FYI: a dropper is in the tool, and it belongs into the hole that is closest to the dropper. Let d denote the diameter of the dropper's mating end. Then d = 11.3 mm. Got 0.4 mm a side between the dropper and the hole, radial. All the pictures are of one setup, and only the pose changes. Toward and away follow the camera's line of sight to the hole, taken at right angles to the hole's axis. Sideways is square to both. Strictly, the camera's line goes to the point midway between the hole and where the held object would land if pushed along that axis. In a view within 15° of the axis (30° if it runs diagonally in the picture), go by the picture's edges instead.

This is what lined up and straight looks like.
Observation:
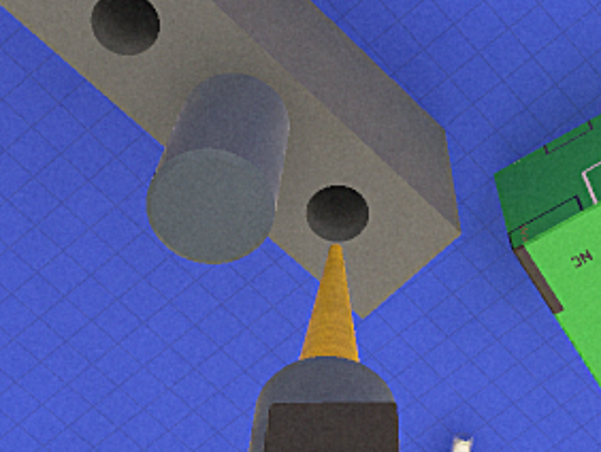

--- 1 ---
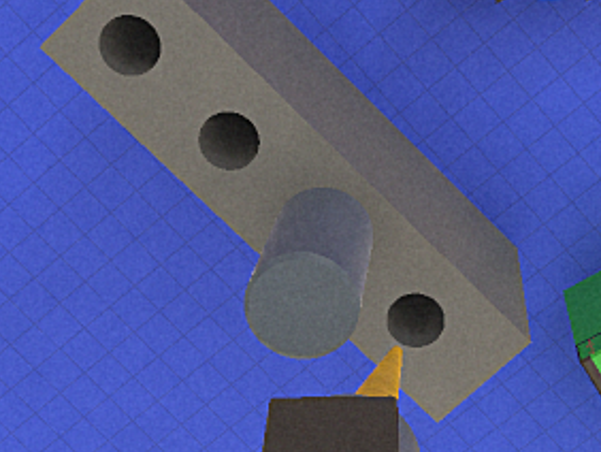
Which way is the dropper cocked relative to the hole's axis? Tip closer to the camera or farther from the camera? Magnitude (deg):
farther, 8°

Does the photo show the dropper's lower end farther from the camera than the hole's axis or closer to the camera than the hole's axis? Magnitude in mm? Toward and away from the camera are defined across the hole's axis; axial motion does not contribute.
closer, 4.6 mm

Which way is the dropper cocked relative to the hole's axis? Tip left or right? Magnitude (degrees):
right, 5°

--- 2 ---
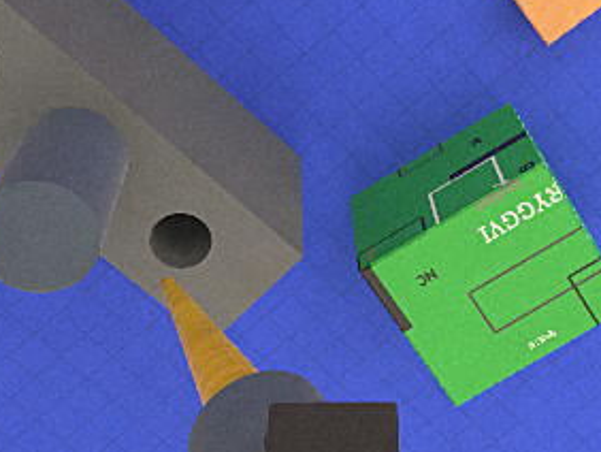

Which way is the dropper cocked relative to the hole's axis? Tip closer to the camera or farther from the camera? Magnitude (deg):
farther, 5°

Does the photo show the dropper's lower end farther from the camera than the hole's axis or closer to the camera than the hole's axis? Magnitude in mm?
closer, 5.4 mm

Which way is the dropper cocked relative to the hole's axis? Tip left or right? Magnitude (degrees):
left, 19°

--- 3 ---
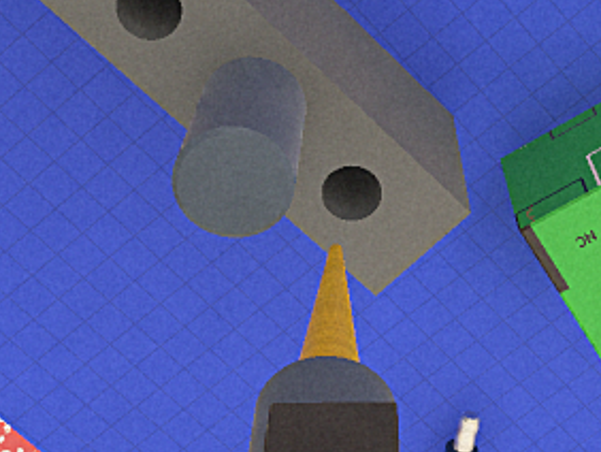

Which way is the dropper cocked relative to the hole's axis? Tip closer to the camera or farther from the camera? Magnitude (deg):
0°

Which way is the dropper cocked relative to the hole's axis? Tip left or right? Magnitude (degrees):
0°

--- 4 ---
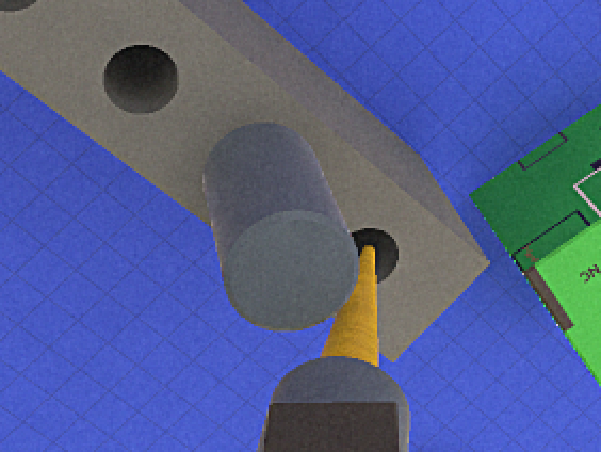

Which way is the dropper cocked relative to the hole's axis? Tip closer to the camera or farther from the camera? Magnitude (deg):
farther, 7°

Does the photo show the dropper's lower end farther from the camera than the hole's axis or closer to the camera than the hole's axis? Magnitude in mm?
closer, 2.8 mm

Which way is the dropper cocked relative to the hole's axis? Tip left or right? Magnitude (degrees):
right, 15°

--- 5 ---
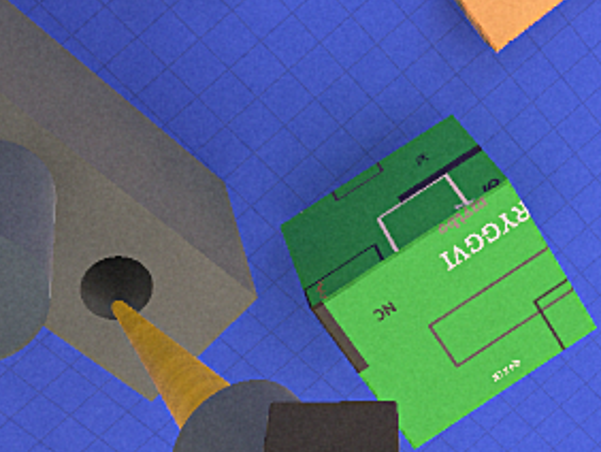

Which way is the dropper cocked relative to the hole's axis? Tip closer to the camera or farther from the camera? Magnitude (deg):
farther, 3°

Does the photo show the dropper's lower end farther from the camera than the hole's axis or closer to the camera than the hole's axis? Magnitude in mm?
farther, 2.8 mm

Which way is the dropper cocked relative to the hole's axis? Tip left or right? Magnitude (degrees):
left, 17°

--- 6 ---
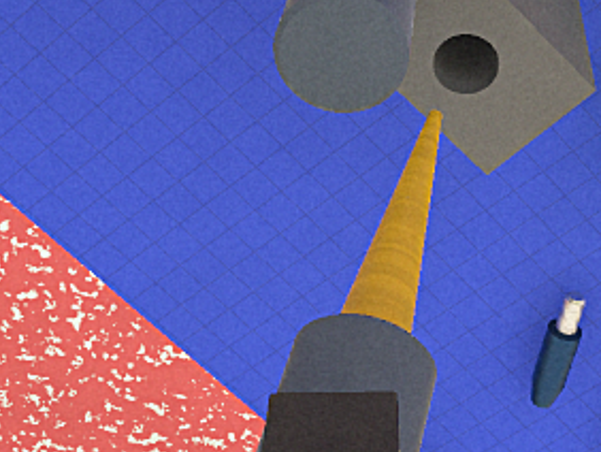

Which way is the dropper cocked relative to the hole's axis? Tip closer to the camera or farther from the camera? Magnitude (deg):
closer, 14°

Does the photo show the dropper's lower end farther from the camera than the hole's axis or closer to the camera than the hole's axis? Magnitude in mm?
farther, 0.2 mm

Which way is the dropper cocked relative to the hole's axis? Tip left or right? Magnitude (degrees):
right, 9°

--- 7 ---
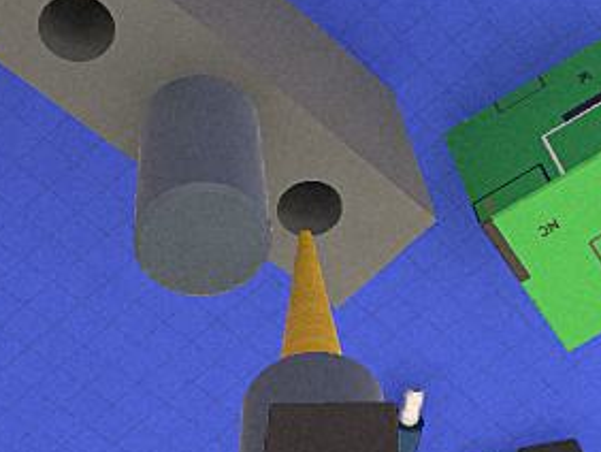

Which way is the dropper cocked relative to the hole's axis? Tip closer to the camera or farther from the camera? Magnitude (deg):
farther, 5°

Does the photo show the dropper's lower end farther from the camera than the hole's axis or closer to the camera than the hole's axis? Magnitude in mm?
farther, 0.8 mm

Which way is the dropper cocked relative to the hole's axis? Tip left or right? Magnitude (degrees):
right, 3°
